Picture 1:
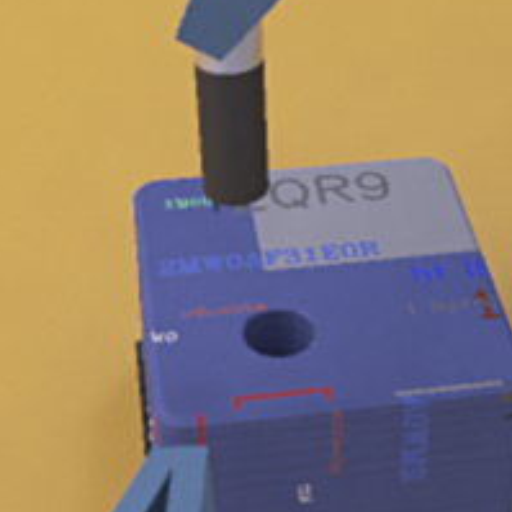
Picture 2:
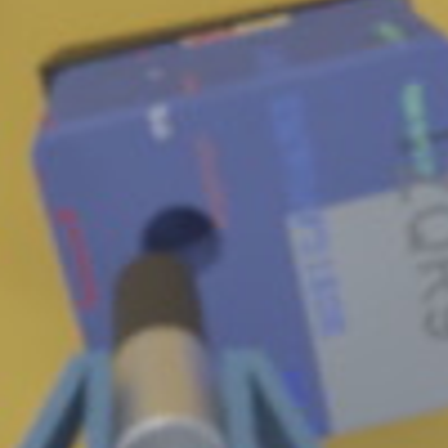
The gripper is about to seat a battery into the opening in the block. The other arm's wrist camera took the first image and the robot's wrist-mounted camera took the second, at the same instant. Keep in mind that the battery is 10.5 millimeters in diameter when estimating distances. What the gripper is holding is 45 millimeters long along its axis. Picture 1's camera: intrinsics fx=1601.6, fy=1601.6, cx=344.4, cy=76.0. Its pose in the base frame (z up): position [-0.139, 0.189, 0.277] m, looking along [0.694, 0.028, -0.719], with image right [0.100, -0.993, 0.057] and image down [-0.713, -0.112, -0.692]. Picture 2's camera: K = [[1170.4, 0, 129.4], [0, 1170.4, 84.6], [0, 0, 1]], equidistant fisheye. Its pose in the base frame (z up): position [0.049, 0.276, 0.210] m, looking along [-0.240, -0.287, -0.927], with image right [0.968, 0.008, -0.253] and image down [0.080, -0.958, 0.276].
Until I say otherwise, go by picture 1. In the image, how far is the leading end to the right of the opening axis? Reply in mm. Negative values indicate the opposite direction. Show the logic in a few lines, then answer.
Leading end at (236, 189), opening at (279, 331)
Gap along the axis ≈ 32.1 mm
Pushed straight in, it lands at (240, 345)
Its miss has a component of 39.7 px to the left
Scale that way ≈ 5.98 px/mm
Offset = 39.7 / 5.98 = 6.6 mm
So: -6.6
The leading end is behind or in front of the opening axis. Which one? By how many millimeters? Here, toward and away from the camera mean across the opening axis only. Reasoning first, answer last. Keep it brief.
Picture 1: leading end at (236, 189), opening at (279, 331)
Picture 2: leading end at (155, 291), opening at (180, 245)
Let g be the gap along the axis, d the offset away from picture 1's camera, and s the offset to the right in picture 1
s ≈ -6.6 mm
In picture 1 it looks 22.0 mm out along the axis: 0.75 g + 0.66 d + 0.01 s = 22.0
In picture 2 it looks -3.5 mm across the axis (right is positive): 1.0 d + 0.05 s = -3.5
Solving: g = 32.2 mm, d = -3.2 mm
So: 3.2 mm in front
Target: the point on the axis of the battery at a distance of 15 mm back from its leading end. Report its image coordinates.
(231, 107)
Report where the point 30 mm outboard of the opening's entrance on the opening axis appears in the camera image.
(278, 187)
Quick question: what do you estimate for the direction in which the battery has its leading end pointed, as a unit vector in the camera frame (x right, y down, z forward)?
[0.01, 0.86, 0.50]
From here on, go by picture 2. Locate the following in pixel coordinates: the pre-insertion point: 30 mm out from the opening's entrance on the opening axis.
(186, 329)
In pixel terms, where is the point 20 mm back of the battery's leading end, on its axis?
(162, 359)
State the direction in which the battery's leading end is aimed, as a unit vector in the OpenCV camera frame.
[-0.01, -0.20, 0.98]
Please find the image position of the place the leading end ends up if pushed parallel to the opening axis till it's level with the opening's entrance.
(154, 206)
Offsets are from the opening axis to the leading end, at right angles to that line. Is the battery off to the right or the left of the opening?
It's off to the left.
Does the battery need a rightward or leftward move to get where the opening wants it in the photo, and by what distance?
Rightward, 3.7 mm
